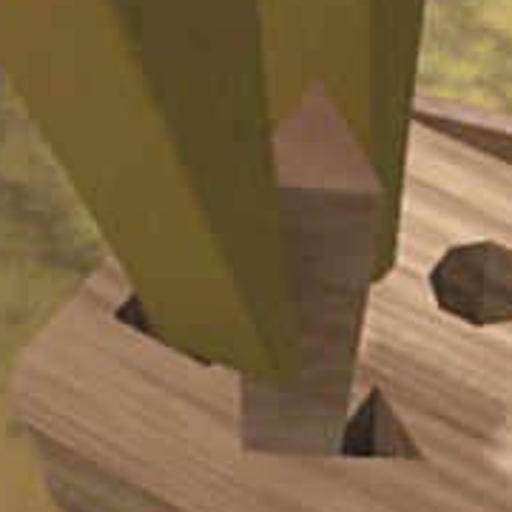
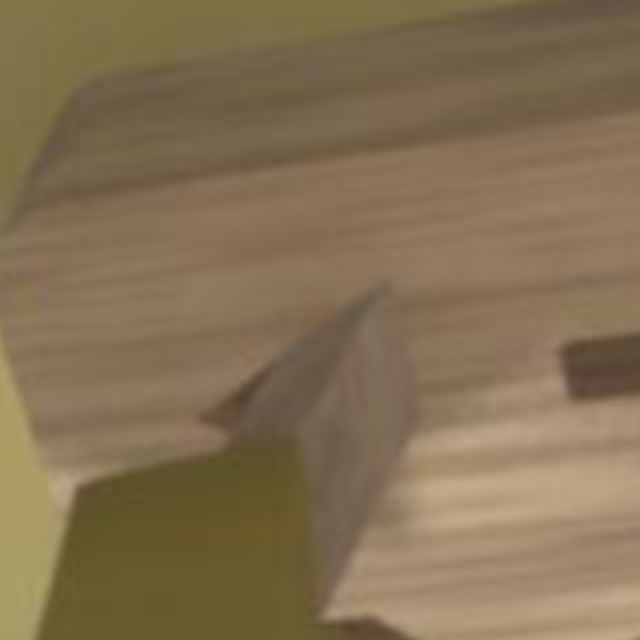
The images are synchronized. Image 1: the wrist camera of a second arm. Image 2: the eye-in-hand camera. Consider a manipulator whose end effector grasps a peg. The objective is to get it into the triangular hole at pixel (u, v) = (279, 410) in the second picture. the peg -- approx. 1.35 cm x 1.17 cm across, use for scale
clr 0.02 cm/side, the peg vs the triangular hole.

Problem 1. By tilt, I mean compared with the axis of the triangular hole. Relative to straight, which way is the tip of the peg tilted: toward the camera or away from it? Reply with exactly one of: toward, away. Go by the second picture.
away
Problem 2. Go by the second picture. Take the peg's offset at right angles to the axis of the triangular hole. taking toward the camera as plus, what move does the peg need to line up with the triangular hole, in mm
-9.5 mm
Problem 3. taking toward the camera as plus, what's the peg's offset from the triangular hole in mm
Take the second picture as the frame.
+9.5 mm
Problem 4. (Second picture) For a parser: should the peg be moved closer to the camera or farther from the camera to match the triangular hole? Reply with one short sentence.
It should be moved farther from the camera.
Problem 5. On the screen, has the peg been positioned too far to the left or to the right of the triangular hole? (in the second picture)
It has been positioned too far to the right.
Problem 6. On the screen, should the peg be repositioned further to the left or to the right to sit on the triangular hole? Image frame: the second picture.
It should be repositioned further to the left.
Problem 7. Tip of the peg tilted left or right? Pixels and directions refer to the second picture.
Right
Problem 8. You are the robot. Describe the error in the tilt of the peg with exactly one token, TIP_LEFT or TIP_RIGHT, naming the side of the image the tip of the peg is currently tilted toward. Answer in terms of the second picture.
TIP_RIGHT
